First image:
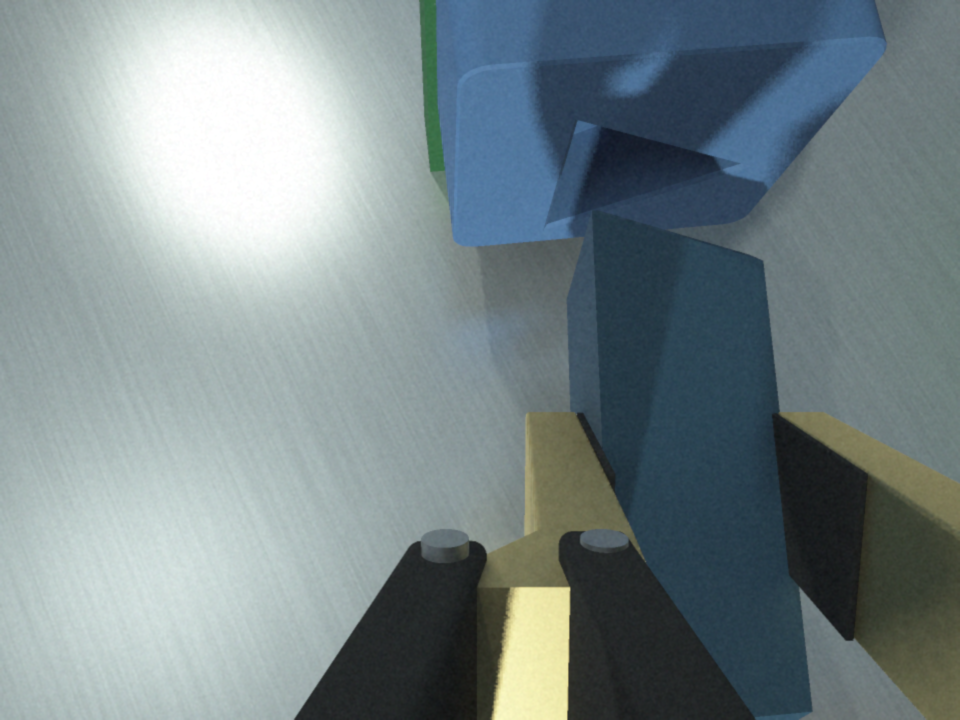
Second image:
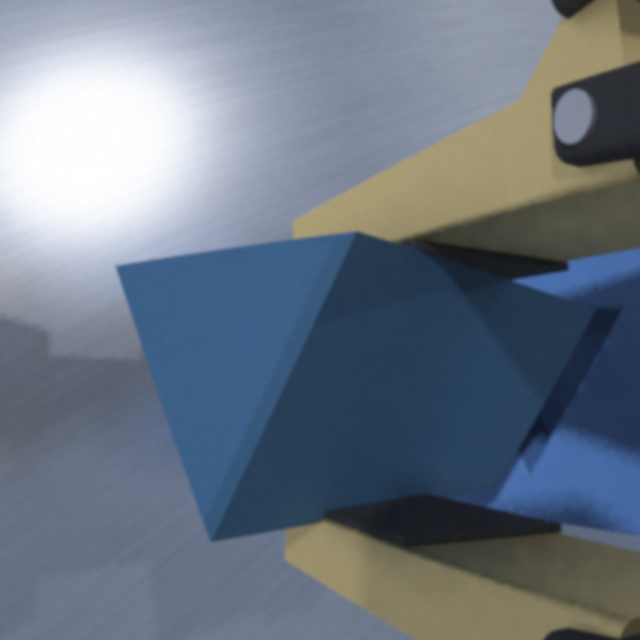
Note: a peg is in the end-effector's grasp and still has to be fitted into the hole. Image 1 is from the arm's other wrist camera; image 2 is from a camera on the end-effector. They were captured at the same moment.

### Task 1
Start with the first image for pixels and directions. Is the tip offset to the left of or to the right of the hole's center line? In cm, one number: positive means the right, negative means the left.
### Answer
0.05
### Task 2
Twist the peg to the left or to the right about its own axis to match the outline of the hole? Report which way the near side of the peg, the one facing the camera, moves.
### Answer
Right
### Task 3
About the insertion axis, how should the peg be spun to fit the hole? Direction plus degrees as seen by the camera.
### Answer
CW 2°
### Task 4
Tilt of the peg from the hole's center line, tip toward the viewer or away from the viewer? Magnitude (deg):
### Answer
Away, 4 degrees
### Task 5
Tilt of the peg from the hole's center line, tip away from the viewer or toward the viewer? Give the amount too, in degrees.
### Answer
Away, 4 degrees
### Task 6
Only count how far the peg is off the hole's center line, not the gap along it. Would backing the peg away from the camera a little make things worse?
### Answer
No
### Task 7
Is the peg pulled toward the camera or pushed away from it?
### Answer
pulled
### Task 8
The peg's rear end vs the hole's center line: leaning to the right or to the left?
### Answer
Left
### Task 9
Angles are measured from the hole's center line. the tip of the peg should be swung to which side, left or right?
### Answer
left
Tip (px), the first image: (639, 254)
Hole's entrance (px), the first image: (622, 177)
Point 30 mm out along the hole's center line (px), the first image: (648, 327)
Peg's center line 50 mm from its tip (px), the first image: (656, 532)
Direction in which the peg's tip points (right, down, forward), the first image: [0.00, -0.96, 0.29]
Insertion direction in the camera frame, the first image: [-0.11, -0.96, 0.25]
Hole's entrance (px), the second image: (530, 364)
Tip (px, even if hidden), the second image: (501, 371)
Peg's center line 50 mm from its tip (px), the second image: (353, 358)
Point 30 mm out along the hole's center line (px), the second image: (461, 375)
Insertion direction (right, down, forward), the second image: [0.69, -0.10, 0.71]
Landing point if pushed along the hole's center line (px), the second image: (535, 365)
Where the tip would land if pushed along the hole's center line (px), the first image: (624, 173)
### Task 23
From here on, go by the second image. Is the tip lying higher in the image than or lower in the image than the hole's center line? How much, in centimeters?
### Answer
Lower, 0.04 cm
